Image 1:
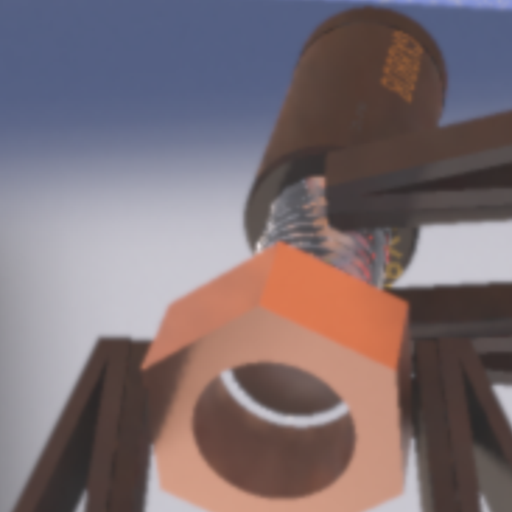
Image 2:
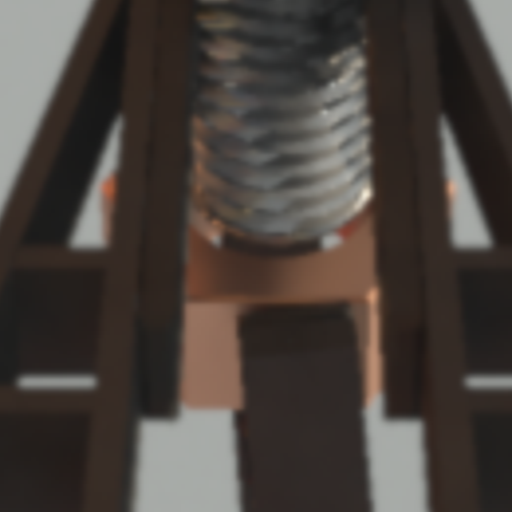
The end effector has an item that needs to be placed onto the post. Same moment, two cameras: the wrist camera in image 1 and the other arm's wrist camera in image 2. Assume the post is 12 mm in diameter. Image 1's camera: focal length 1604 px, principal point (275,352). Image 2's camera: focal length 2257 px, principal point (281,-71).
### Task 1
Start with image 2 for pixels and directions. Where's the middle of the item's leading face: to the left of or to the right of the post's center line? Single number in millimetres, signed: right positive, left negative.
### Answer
-0.1
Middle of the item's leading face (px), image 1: (293,361)
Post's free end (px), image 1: (293,361)
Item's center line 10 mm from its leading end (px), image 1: (273,431)
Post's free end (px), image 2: (279,180)
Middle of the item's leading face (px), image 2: (277,182)
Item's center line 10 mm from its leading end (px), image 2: (277,289)
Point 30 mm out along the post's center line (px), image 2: (279,476)
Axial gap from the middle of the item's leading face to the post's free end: 0.2 mm
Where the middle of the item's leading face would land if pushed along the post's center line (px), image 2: (277,180)
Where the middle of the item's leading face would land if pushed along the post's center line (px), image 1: (293,360)
